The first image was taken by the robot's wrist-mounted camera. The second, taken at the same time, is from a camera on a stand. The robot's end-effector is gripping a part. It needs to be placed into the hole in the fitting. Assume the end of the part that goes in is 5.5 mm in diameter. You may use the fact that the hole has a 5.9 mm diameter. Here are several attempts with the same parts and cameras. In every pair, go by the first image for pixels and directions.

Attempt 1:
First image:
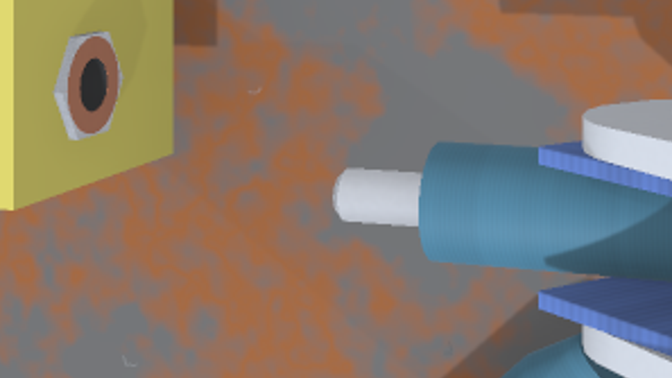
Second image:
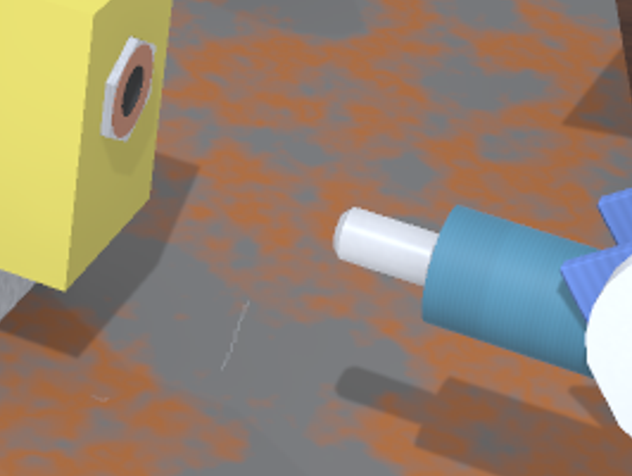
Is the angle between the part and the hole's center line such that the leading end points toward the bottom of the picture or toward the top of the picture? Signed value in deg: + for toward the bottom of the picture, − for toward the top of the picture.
0
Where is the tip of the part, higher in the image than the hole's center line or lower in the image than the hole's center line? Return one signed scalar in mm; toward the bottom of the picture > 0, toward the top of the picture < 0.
+10.0
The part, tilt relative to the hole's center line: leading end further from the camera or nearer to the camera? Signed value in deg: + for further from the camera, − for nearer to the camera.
0
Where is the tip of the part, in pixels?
(340, 194)
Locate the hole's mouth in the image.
(93, 84)

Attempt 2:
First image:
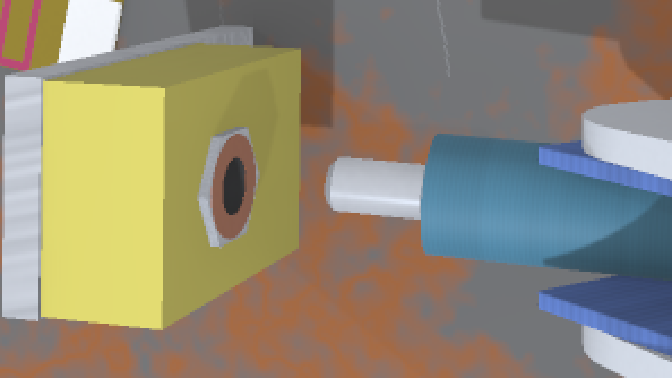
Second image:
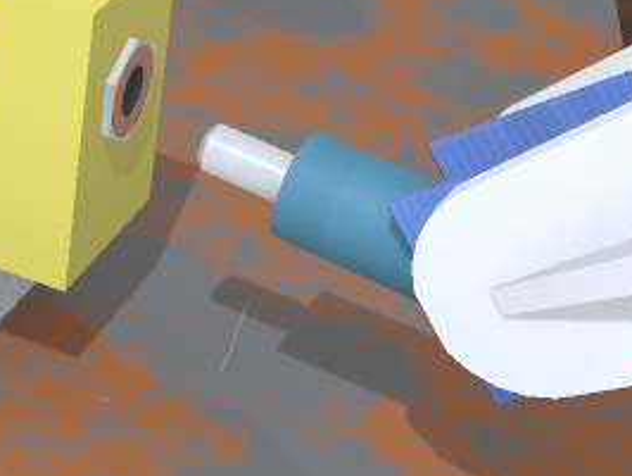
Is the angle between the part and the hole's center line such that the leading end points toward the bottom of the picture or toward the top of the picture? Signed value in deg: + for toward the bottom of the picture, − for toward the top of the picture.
-1
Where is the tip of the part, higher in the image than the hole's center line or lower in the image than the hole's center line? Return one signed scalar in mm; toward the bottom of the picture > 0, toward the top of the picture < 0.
-1.1
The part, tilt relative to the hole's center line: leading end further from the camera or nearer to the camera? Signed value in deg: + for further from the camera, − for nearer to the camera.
-6
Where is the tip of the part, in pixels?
(330, 182)
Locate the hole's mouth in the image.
(234, 186)

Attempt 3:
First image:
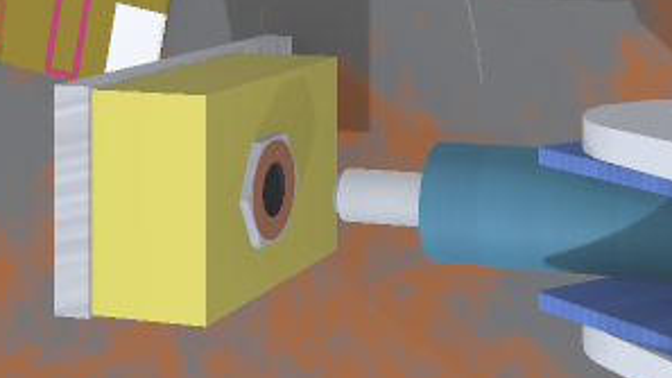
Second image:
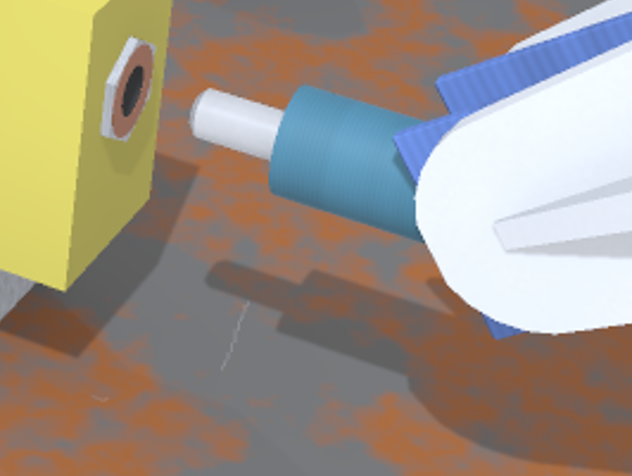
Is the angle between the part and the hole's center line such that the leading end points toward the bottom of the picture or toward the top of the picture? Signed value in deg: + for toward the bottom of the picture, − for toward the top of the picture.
0
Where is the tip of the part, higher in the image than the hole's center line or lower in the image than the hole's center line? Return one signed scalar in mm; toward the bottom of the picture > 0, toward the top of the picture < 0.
0.0
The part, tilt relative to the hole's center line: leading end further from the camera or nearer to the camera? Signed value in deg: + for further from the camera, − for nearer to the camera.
0
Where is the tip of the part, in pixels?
(340, 194)
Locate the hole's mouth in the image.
(274, 189)

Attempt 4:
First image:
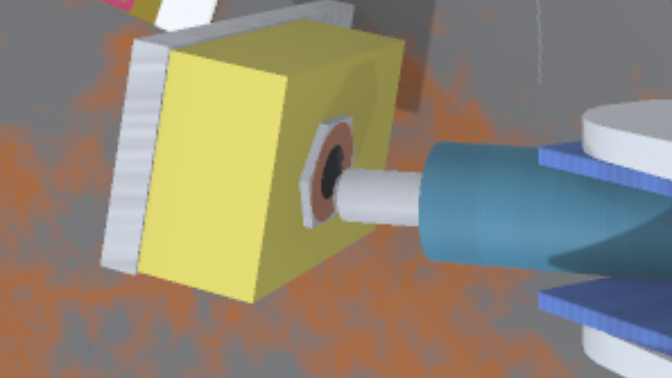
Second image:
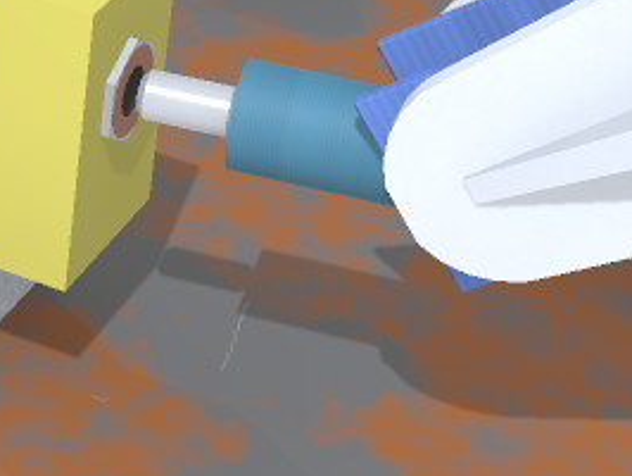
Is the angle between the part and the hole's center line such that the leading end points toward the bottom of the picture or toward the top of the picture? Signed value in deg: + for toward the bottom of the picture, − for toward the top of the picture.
+9
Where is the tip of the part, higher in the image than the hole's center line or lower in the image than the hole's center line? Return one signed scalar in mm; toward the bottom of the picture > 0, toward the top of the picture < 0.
+2.1
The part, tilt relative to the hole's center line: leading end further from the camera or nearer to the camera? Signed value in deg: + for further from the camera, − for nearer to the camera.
+3
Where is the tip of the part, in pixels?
(340, 194)
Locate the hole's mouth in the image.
(332, 171)

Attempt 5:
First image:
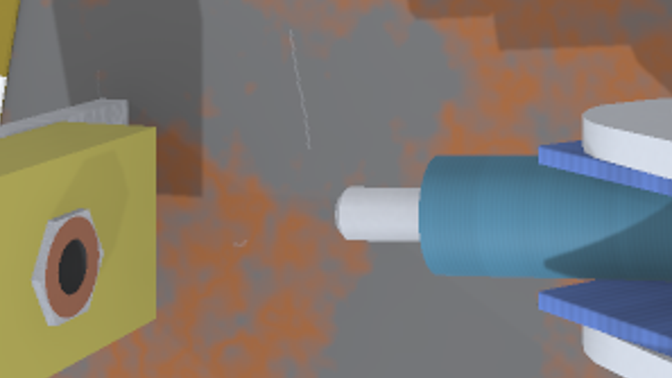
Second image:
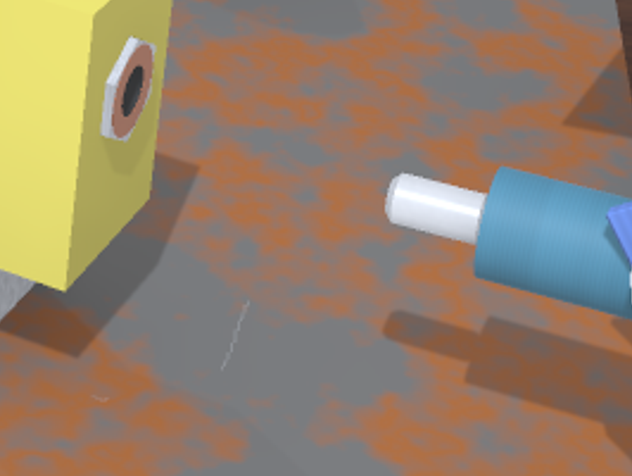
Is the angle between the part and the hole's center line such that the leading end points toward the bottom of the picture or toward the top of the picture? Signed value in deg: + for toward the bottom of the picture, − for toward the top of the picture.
+3
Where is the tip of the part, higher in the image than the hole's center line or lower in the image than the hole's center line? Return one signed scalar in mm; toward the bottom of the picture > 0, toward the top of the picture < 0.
-7.9
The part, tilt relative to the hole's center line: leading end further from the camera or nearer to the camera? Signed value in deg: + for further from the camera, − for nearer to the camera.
+2
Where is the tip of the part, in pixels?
(342, 213)
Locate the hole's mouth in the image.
(72, 266)

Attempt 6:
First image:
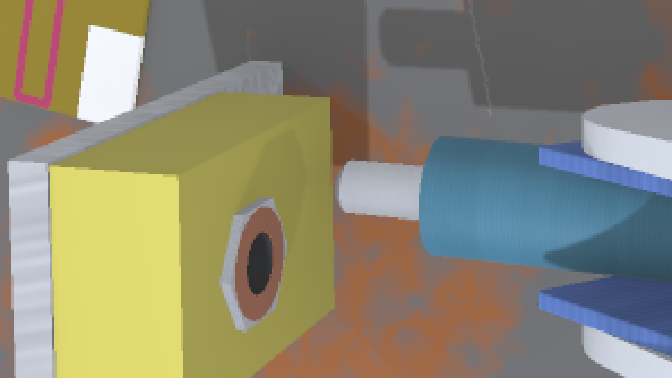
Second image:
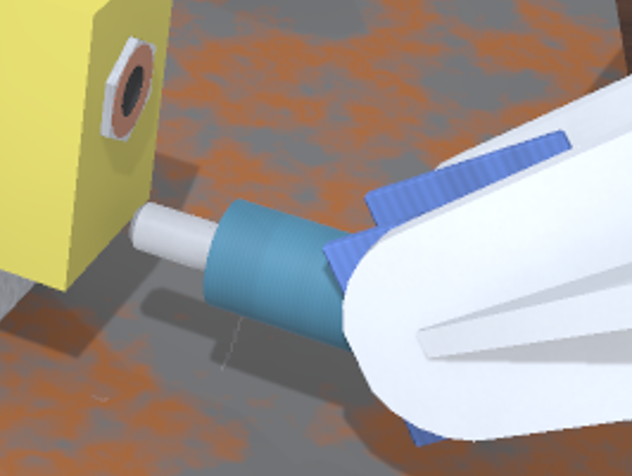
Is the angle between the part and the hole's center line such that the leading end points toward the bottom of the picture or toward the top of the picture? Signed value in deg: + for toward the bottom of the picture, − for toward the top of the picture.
-1
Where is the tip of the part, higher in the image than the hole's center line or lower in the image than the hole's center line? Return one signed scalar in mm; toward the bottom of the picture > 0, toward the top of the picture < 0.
-8.4
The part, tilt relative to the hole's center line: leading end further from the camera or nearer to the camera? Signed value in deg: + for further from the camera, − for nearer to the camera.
+1
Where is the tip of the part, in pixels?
(342, 185)
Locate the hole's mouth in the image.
(259, 263)
